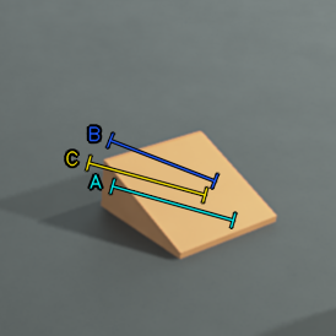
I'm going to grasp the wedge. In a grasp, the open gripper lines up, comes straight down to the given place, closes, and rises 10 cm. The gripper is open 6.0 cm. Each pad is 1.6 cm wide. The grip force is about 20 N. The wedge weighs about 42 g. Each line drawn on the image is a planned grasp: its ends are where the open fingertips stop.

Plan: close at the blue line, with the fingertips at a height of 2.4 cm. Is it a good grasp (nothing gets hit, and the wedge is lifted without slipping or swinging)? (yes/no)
no
